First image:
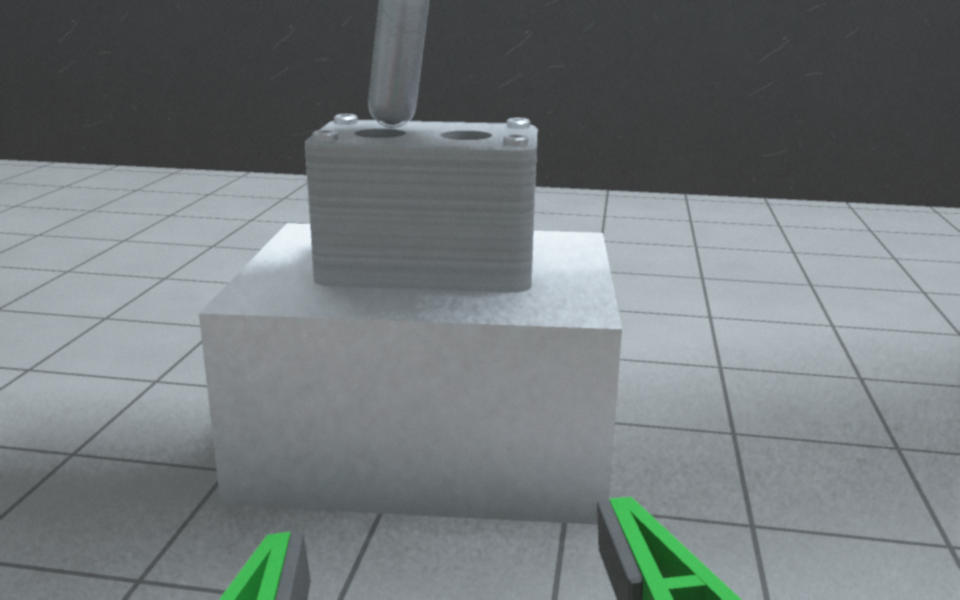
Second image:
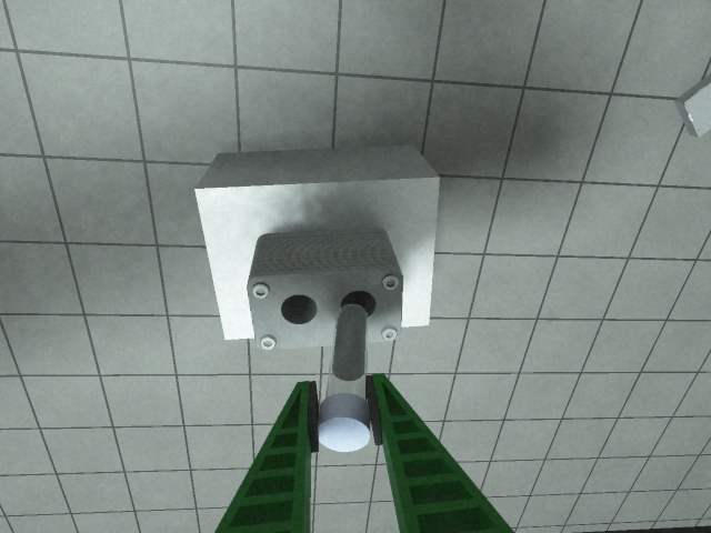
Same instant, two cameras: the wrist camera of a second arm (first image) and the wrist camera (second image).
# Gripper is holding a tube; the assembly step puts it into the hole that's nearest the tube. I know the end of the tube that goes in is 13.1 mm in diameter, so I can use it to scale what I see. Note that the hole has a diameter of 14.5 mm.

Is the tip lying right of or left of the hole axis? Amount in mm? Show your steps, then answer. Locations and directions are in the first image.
Tip at [389, 127], hole at [380, 133]
Gap along the axis ≈ 1.5 mm
Pushed straight in, it lands at [389, 132]
Its miss has a component of 9.5 px right
Scale that way ≈ 3.62 px/mm
Offset = 9.5 / 3.62 = 2.6 mm
So: right, 2.6 mm
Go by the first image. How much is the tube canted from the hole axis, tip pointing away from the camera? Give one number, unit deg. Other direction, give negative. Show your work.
If it were straight, the tube would be seen about 80° from end-on
It's seen about 82° from end-on
Its back end leans 82 - 80 = 2° away from the camera, so its tip points towards the camera
So: -2
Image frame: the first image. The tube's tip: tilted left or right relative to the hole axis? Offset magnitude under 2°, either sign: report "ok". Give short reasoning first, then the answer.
Tip at [389, 127]
30 mm back along its center line: [402, 14]
If it were straight, that would be at [386, 13]
The difference has a component of 16.1 px right
At about 3.78 px/mm, that's 16.1 / 3.78 = 4.3 mm
Its back end leans asin(4.3 / 30) = 8° that way, so its tip points left
So: left
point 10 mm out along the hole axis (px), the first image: [379, 96]
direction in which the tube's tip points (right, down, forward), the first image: [-0.15, 0.94, 0.32]
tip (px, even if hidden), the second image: [352, 310]
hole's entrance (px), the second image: [358, 305]
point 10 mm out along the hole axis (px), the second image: [360, 320]
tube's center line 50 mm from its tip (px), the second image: [345, 410]
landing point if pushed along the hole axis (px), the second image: [352, 308]
